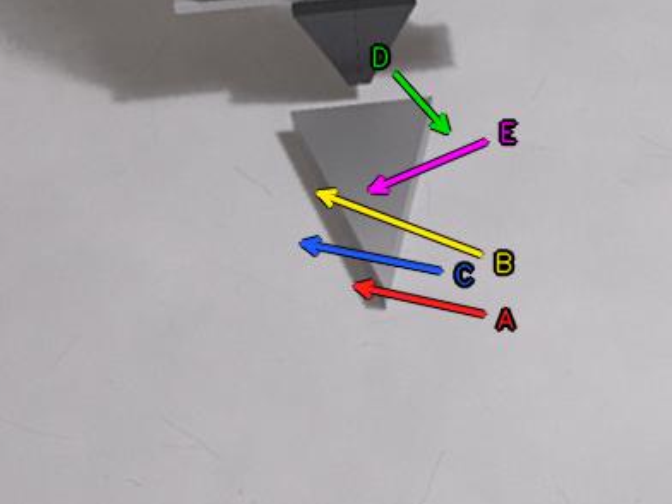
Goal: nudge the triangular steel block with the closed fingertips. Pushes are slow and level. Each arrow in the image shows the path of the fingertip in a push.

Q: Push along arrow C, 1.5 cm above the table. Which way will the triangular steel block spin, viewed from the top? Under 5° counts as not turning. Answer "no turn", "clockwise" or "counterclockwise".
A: clockwise
